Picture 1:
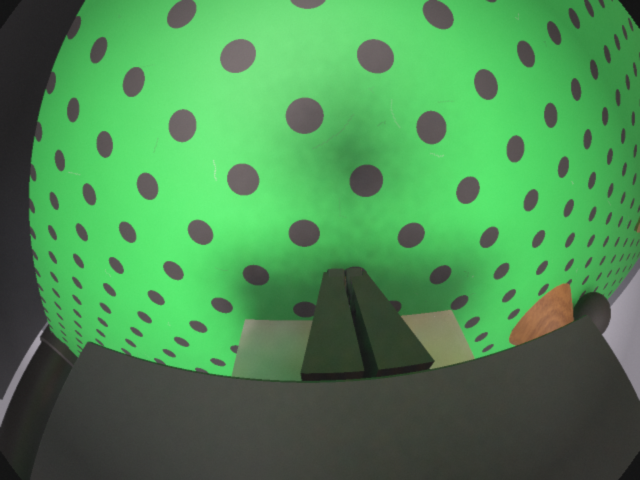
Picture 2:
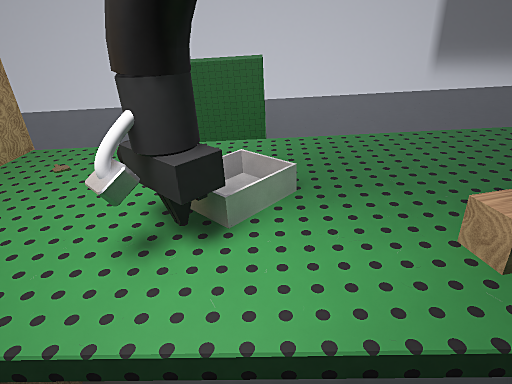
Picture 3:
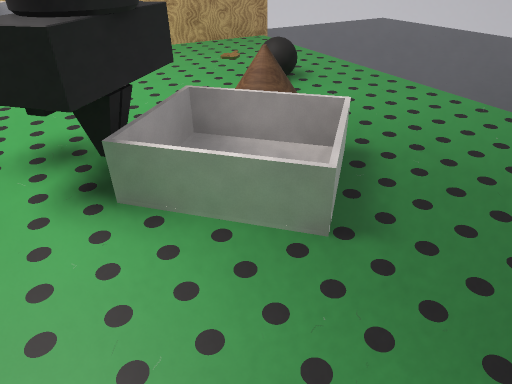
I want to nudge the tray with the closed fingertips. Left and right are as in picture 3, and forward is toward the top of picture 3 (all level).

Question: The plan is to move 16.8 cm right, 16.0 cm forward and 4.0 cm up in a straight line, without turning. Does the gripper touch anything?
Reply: Yes
